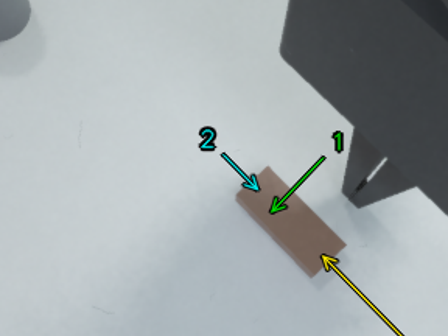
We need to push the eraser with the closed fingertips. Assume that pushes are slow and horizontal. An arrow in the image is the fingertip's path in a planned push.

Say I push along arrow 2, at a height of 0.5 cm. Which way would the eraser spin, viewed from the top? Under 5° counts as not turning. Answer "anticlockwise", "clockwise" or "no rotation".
no rotation
